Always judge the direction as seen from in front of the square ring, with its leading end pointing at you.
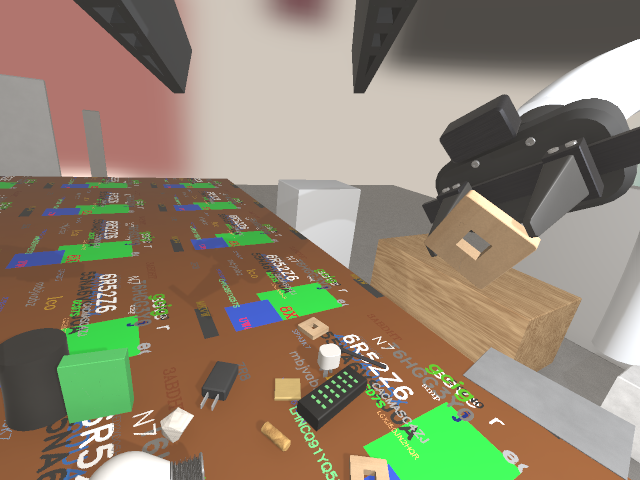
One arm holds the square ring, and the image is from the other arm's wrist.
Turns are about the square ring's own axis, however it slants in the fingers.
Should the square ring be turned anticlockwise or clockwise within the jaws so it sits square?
Clockwise
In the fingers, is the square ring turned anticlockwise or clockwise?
Anticlockwise
